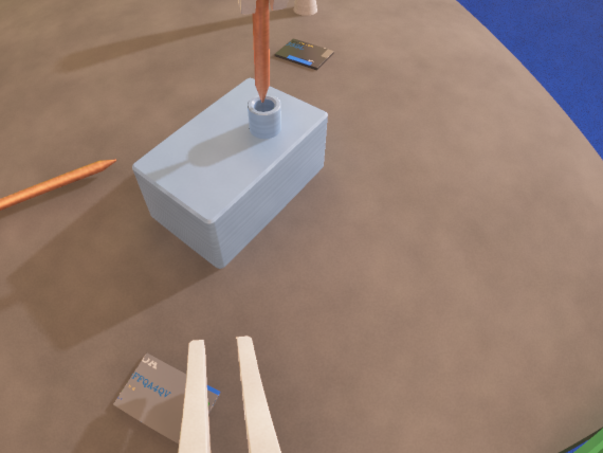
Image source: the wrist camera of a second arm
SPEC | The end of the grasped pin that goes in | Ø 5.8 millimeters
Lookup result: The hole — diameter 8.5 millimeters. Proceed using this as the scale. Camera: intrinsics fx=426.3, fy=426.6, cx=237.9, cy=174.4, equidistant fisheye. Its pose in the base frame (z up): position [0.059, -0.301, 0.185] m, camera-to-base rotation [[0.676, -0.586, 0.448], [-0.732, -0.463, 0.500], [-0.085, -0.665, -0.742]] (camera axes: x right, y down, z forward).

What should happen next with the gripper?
It's lined up and straight, so slide it straight in.

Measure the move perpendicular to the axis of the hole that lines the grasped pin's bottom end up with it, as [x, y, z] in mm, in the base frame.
[0.5, -0.3, 0.0]

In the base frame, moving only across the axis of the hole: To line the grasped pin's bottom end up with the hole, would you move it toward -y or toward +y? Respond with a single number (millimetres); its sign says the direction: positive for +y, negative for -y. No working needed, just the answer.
0

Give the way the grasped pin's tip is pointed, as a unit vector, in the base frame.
[-0.03, 0.02, -1.00]

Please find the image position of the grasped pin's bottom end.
(262, 101)

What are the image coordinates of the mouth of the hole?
(264, 103)

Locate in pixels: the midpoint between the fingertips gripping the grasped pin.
(261, 5)

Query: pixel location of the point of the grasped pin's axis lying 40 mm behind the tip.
(260, 10)

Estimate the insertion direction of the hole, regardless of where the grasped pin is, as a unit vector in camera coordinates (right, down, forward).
[0.09, 0.67, 0.74]

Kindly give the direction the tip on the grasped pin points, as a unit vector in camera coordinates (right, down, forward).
[0.05, 0.68, 0.73]

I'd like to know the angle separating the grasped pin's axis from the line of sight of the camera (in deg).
52 deg

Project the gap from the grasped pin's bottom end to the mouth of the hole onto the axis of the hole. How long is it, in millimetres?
1 mm

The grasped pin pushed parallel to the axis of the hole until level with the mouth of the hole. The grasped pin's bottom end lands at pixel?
(262, 104)

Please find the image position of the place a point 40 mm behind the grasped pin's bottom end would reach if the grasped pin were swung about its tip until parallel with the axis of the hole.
(256, 11)
